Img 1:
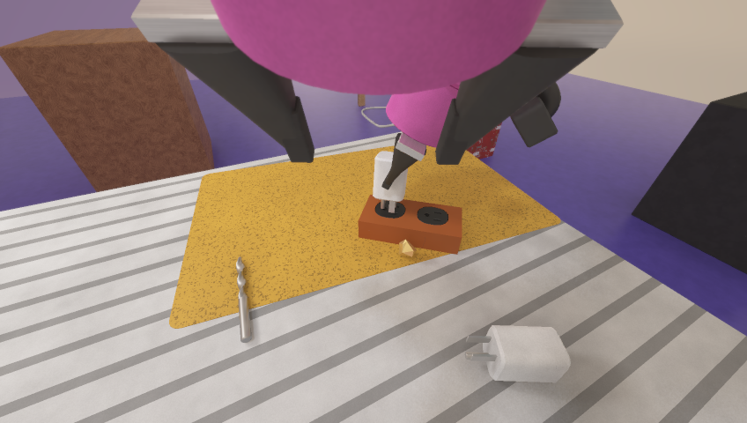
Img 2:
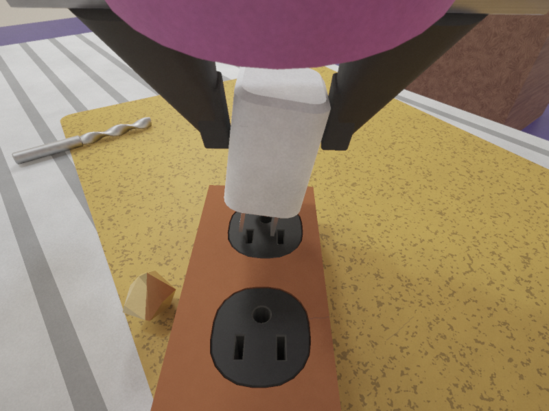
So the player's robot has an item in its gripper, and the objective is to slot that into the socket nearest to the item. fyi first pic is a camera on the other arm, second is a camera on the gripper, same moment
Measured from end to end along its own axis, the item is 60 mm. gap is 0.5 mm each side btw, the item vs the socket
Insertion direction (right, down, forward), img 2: [-0.01, 0.76, 0.65]
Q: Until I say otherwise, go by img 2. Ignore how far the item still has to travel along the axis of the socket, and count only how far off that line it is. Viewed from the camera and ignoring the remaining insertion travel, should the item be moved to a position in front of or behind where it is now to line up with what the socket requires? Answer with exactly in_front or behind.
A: in_front
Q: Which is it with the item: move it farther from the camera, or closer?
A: Move it closer to the camera, 2.2 mm.
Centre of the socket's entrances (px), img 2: (265, 227)
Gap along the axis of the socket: 2.2 mm
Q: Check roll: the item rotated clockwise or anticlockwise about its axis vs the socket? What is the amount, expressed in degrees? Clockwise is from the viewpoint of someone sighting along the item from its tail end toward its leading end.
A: 0°
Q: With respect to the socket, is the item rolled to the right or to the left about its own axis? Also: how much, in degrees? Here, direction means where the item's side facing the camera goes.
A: 0°
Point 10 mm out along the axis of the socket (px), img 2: (265, 209)
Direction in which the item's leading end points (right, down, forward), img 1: [-0.05, 0.87, 0.48]
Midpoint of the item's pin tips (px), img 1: (387, 209)
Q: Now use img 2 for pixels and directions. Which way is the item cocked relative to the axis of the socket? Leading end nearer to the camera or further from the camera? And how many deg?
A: 1° further
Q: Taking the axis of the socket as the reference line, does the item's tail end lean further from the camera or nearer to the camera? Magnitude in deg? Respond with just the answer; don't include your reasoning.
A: 1° nearer
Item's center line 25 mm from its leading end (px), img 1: (389, 188)
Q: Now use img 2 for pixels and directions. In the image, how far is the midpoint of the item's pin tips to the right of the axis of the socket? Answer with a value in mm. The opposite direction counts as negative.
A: -3.4
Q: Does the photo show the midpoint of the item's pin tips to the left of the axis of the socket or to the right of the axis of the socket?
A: Left
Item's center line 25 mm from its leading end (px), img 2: (266, 172)
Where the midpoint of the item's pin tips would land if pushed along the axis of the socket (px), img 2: (257, 224)
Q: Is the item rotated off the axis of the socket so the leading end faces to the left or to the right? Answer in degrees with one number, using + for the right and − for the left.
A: -9
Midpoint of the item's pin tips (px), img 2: (257, 220)
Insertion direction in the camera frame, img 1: [0.00, 0.79, 0.61]
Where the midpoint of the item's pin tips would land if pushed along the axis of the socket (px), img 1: (387, 210)
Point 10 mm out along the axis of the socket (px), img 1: (390, 201)
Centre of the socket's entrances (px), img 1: (390, 209)
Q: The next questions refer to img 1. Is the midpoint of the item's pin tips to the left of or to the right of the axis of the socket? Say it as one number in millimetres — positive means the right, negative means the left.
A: -2.6
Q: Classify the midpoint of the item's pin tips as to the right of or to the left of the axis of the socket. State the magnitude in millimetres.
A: 2.6 mm left
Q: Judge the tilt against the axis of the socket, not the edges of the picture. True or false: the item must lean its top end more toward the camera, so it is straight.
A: True
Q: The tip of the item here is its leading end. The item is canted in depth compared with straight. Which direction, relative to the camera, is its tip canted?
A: Toward the camera
